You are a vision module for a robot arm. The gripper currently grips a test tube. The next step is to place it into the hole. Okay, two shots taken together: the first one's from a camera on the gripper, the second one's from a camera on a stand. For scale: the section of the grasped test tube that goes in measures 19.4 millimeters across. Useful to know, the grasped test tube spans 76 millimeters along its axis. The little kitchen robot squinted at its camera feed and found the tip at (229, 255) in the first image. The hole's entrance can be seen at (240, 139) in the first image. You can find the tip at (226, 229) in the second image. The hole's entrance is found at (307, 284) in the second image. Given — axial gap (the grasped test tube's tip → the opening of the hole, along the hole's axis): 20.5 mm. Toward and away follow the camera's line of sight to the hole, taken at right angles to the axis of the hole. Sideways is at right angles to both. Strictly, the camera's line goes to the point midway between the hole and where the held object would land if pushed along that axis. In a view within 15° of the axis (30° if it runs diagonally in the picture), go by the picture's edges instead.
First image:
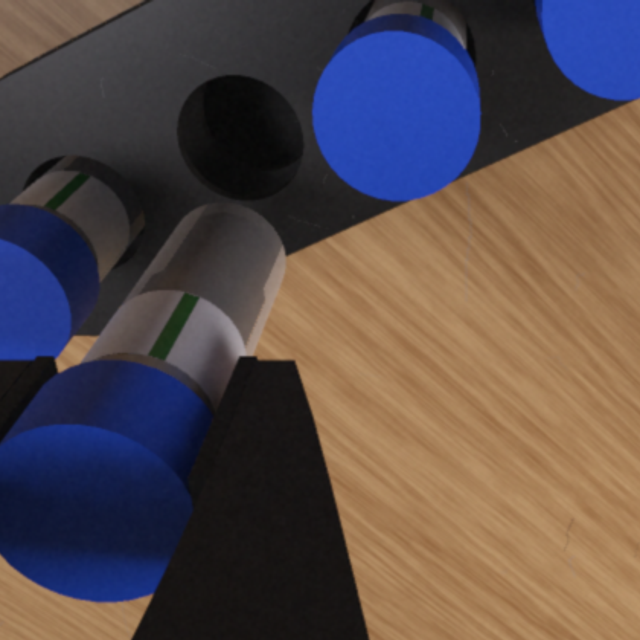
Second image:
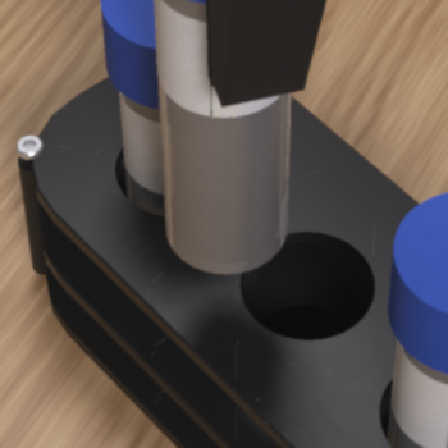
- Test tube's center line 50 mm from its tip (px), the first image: (152, 399)
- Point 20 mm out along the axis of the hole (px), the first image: (217, 172)
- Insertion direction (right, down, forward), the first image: [0.00, -0.50, 0.87]
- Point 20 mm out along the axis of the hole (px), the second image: (310, 209)
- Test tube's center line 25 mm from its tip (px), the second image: (225, 124)
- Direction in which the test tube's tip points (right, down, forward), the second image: [-0.02, 0.68, 0.73]
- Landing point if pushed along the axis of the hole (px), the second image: (227, 306)
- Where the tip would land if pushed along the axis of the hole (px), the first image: (251, 215)

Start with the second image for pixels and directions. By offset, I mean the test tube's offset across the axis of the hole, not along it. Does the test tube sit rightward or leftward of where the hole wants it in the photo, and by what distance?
Leftward, 13 mm

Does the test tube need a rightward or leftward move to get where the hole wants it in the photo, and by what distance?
Rightward, 13 mm

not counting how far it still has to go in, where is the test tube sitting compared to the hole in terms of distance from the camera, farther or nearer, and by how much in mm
nearer, 5 mm

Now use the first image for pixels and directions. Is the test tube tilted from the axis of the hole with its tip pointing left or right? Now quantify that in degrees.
0.0 deg
